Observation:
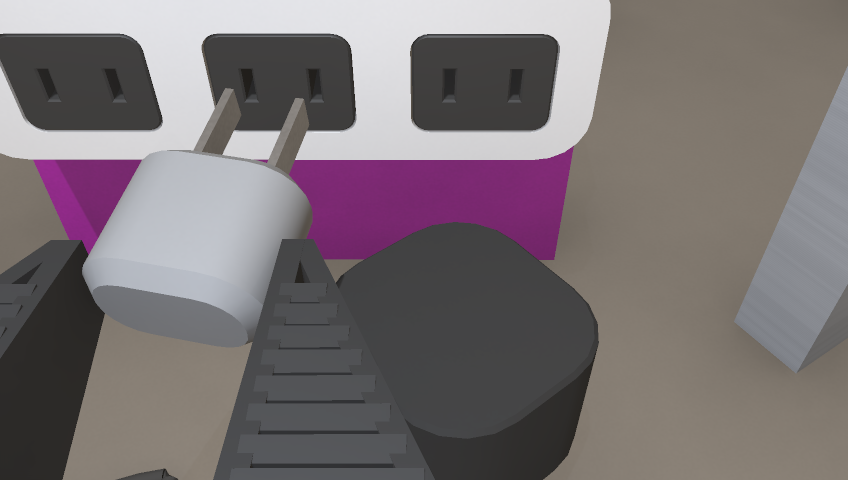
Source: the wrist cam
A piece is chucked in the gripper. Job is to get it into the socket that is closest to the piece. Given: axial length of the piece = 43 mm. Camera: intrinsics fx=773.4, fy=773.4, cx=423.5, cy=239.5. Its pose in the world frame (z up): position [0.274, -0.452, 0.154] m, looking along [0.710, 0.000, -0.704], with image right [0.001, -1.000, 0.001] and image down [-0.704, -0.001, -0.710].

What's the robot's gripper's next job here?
Swing the piece's rear end 8 degrees right and 13 degrees closer to the camera, pivoting on its tip. Shift the piece 1.5 mm right and 4.5 mm farther from the camera. Then push it straight in.

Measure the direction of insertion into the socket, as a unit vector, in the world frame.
[1.00, 0.00, 0.00]

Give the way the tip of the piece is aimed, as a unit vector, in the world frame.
[0.96, -0.21, 0.17]

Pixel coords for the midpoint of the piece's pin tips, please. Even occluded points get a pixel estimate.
(268, 105)

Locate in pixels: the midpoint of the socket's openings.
(281, 85)

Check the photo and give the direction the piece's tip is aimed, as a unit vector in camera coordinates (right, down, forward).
[0.21, -0.80, 0.56]

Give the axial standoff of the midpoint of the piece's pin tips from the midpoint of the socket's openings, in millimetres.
13.2 mm

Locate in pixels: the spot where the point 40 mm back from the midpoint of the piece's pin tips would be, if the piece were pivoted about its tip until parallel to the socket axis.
(227, 273)

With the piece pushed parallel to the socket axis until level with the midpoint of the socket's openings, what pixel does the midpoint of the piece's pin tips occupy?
(278, 64)
